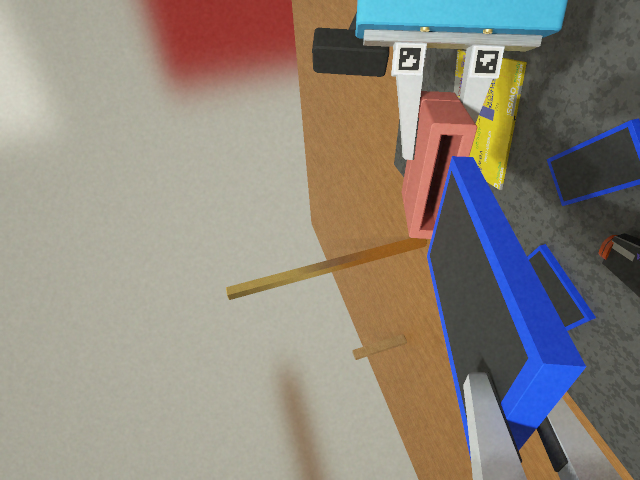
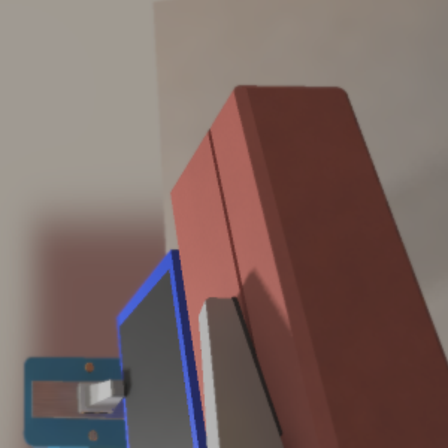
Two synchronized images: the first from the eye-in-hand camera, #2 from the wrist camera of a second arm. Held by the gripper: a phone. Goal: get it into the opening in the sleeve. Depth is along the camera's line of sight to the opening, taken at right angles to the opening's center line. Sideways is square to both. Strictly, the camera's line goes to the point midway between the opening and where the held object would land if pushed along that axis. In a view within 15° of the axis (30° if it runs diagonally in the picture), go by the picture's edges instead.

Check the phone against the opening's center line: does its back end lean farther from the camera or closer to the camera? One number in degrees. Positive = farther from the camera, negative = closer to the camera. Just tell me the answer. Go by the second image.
0

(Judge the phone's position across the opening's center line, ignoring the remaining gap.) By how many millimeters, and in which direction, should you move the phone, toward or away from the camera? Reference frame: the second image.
1.9 mm away from the camera

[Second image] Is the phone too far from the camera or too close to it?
Too close to the camera, by 1.9 mm.

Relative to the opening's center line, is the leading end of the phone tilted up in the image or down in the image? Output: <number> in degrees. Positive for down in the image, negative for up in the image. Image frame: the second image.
0
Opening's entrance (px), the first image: [439, 188]
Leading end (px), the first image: [447, 211]
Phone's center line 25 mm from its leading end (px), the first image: [457, 241]
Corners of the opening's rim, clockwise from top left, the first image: [441, 135], [462, 136], [437, 231], [420, 230]
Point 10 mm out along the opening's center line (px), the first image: [442, 196]
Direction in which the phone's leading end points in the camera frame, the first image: [0.07, -0.62, 0.78]
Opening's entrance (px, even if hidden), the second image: [235, 327]
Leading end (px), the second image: [201, 352]
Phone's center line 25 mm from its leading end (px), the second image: [180, 363]
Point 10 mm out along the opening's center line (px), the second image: [223, 334]
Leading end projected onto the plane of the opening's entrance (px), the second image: [233, 336]
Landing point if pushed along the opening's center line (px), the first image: [438, 184]

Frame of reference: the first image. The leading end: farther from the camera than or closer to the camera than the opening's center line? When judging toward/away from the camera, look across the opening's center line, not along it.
Closer

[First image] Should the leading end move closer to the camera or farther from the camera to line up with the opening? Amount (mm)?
2.5 mm farther
